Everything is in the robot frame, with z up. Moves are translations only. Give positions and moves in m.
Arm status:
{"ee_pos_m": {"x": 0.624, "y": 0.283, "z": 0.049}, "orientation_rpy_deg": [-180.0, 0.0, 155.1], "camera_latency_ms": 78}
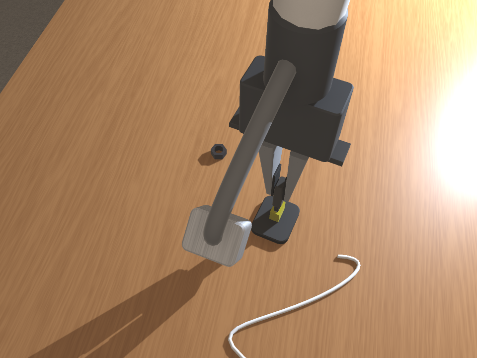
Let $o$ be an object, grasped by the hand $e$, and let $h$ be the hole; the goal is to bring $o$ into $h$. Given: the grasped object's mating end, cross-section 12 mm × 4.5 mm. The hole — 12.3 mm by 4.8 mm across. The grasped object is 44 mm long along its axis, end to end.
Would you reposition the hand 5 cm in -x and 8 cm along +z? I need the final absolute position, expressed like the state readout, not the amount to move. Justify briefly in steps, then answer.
Now at {"x": 0.624, "y": 0.283, "z": 0.049}
Move by {"x": -0.050, "y": 0.000, "z": 0.080}
x: 0.624 - 0.050 = 0.574
y: 0.283 + 0.000 = 0.283
z: 0.049 + 0.080 = 0.129
Final answer: {"x": 0.574, "y": 0.283, "z": 0.129}
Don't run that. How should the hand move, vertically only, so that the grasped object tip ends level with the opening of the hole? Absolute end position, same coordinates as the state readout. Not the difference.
{"x": 0.624, "y": 0.283, "z": 0.049}
